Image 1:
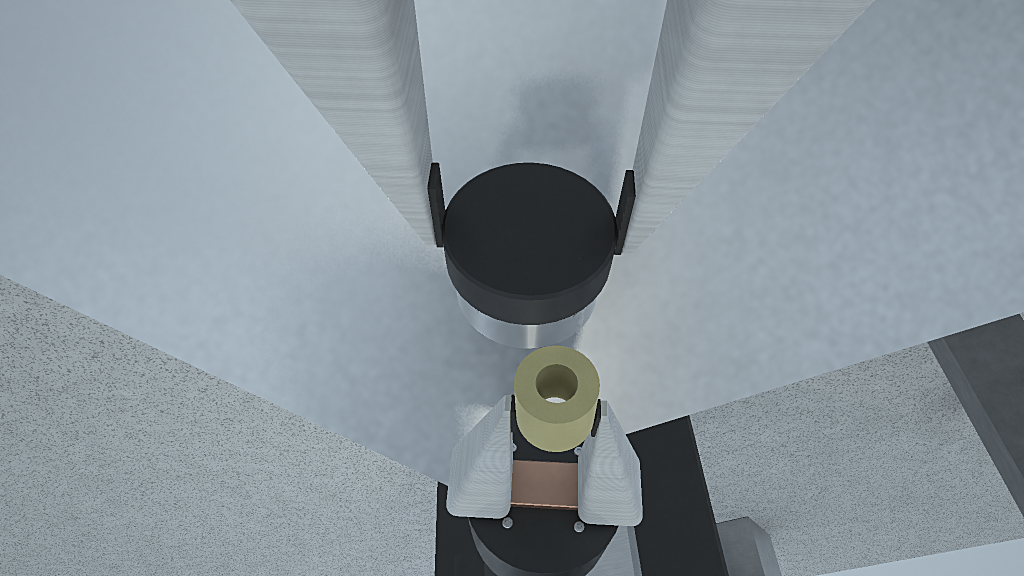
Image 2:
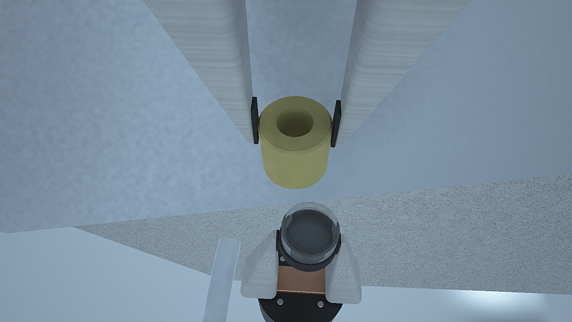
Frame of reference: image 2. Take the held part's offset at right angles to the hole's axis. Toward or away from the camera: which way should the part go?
Toward the camera
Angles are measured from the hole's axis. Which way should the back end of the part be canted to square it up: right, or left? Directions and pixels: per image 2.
It should be canted right.
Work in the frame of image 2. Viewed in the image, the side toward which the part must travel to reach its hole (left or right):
Right
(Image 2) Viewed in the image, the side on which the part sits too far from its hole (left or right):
Left
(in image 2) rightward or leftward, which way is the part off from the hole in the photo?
leftward
